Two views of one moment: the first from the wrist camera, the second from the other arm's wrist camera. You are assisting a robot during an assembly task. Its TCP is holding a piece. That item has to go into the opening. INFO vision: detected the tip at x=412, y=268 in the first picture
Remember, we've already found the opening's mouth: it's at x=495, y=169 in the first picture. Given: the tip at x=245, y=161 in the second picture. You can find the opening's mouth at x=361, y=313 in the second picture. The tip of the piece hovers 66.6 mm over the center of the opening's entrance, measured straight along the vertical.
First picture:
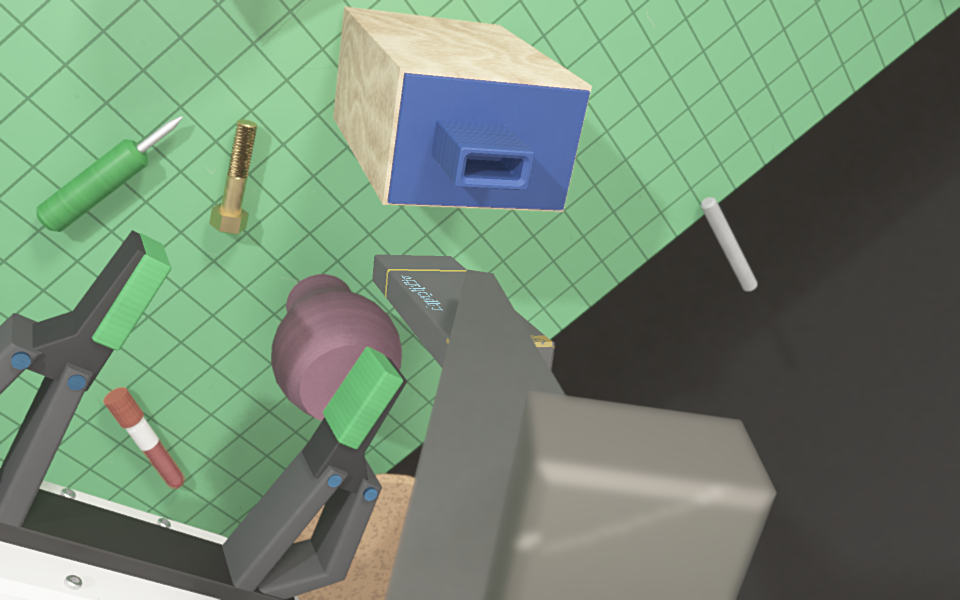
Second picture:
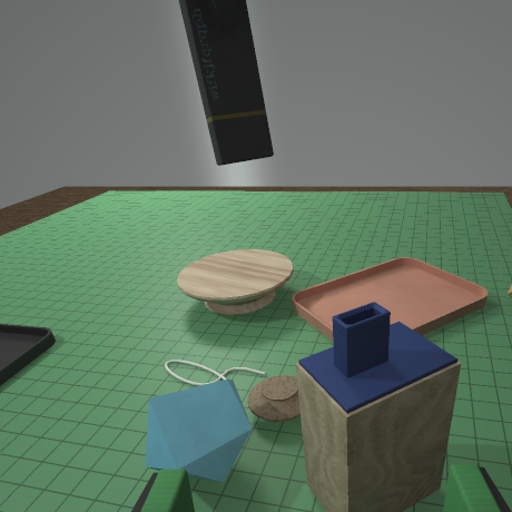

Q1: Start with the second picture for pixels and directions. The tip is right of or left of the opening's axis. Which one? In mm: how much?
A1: Left, 37.2 mm
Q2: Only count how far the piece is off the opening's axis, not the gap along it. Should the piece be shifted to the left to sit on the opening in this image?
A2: No
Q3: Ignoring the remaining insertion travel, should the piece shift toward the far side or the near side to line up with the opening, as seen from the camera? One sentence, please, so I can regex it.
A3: It should shift toward the far side.
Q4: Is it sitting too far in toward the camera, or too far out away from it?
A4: Too far in toward the camera
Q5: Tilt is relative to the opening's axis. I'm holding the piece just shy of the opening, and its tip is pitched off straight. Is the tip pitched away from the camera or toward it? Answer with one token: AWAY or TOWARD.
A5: TOWARD
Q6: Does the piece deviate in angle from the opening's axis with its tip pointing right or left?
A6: Right
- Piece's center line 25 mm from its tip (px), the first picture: x=448, y=305
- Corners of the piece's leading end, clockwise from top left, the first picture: x=376, y=256, x=449, y=258, x=447, y=279, x=374, y=278
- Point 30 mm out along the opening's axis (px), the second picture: x=361, y=246
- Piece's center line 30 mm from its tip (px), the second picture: x=221, y=42
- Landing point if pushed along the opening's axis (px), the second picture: x=270, y=344
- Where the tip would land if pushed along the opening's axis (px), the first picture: x=350, y=157
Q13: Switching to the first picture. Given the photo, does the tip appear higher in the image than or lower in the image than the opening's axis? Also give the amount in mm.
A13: Higher, 8.5 mm
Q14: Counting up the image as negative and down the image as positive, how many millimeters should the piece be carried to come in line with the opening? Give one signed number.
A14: +8.5 mm
